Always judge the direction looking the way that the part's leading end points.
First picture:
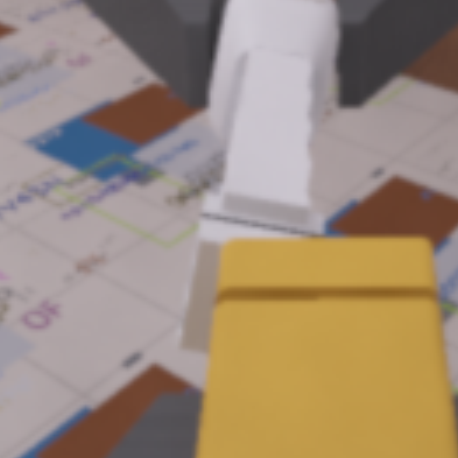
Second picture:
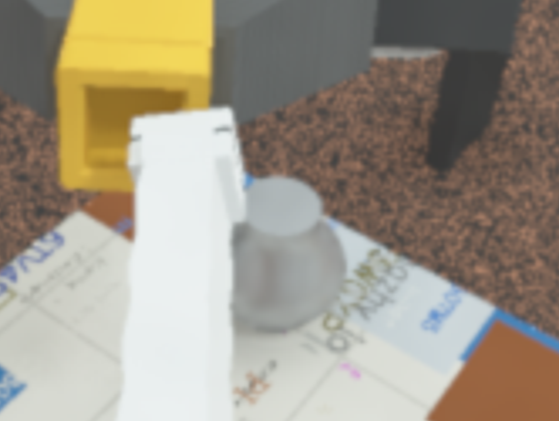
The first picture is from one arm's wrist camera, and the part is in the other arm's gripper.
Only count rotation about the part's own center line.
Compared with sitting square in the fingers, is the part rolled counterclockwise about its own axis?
yes
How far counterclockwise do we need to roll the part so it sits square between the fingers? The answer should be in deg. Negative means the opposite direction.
-12
